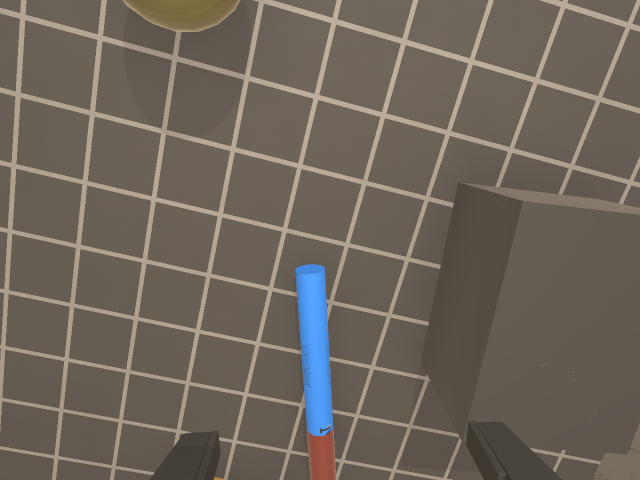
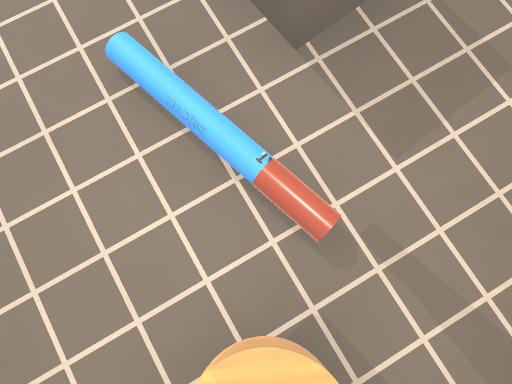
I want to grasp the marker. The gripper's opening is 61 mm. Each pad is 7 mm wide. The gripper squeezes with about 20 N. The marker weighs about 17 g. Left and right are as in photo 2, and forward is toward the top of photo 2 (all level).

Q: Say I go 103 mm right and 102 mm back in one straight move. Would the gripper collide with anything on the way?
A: No
